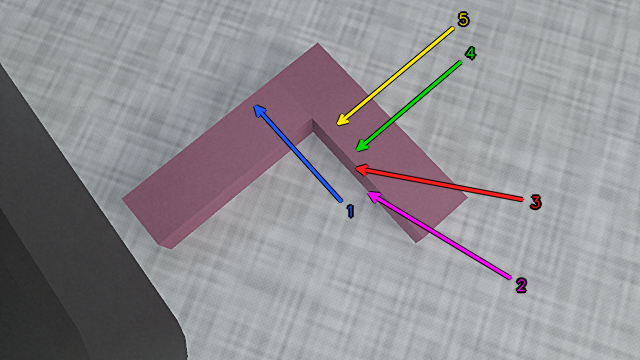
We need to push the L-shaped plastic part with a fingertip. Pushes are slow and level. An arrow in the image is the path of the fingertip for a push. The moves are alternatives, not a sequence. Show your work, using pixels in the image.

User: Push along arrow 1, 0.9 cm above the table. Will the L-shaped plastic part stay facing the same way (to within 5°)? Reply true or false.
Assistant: Center of mass: (299, 151)
Path: (340, 200) to (256, 107)
Looking along the push, its line passes 0.1 cm left of the center of mass.
That leaves almost no lever to turn it.
Answer: true

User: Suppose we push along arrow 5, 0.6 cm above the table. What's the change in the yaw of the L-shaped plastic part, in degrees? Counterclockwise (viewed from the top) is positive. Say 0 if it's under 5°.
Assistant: Center of mass: (299, 151)
Path: (452, 28) to (338, 123)
Looking along the push, its line passes 0.1 cm left of the center of mass.
That leaves almost no lever to turn it.
Answer: 0

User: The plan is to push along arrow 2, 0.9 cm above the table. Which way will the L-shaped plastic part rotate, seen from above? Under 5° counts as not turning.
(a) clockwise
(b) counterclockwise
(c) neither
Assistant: Center of mass: (299, 151)
Path: (509, 277) to (370, 193)
The line of the push goes through the center of mass.
That leaves almost no lever to turn it.
Answer: c
